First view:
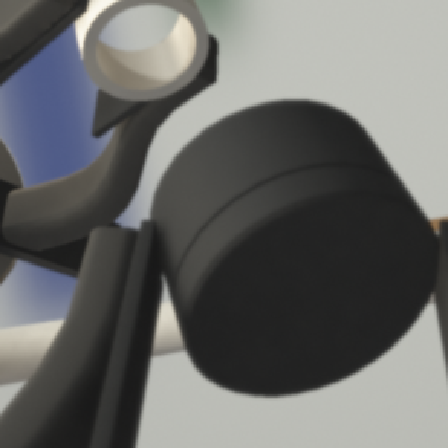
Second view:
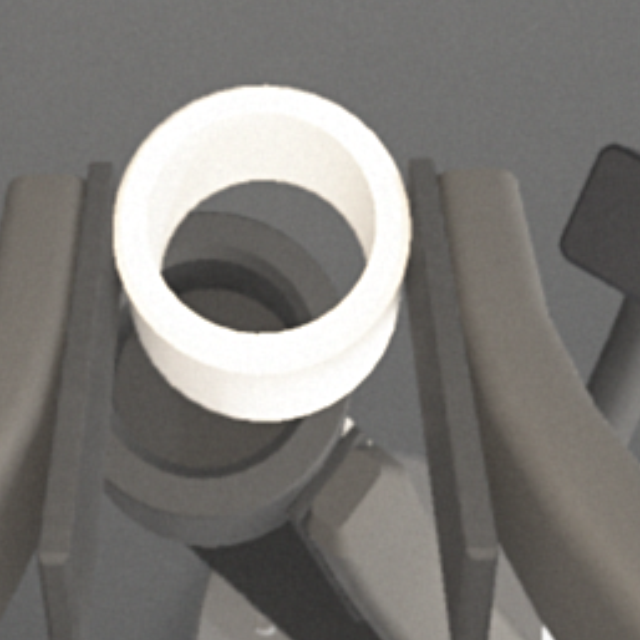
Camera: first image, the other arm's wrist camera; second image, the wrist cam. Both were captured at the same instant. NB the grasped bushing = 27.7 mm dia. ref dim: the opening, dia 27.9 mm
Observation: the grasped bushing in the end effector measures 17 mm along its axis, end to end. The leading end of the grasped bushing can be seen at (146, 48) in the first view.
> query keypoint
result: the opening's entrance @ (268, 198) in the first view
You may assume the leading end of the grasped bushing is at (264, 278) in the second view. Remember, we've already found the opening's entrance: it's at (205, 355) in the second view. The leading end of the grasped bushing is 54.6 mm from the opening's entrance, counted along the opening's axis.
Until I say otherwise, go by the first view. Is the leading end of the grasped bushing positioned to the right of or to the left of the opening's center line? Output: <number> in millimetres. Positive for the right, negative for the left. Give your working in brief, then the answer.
Leading end at (146, 48), opening at (268, 198)
Gap along the axis ≈ 54.6 mm
Pushed straight in, it lands at (210, 209)
Its miss has a component of 57.5 px to the left
Scale that way ≈ 5.98 px/mm
Offset = 57.5 / 5.98 = 9.6 mm
Answer: -9.6
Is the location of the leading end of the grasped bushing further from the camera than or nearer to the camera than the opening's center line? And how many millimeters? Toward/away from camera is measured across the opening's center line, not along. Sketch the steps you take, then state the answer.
The first view: leading end at (146, 48), opening at (268, 198)
The second view: leading end at (264, 278), opening at (205, 355)
Let g be the gap along the axis, d the offset away from the first view's camera, and s the offset to the right in the first view
s ≈ -9.6 mm
In the first view it looks 40.7 mm out along the axis: 0.69 g - 0.72 d - 0.03 s = 40.7
In the second view it looks 7.1 mm across the axis (right is positive): -0.91 d - 0.41 s = 7.1
Solving: g = 54.9 mm, d = -3.5 mm
Answer: nearer, 3.5 mm
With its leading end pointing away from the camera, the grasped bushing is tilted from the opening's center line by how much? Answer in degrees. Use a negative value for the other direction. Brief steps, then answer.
Leading end at (146, 48)
10 mm back along its center line: (139, 25)
If it were straight, that would be at (138, 26)
The difference has a component of 0.3 px nearer to the camera
At about 3.82 px/mm, that's 0.3 / 3.82 = 0.1 mm
Its back end leans asin(0.1 / 10) = 1° that way, so its leading end points further from the camera
Answer: 1
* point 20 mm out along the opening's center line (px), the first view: (236, 132)
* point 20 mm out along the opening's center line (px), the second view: (199, 314)
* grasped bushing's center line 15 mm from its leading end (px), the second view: (261, 225)
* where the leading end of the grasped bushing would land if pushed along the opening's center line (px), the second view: (265, 402)
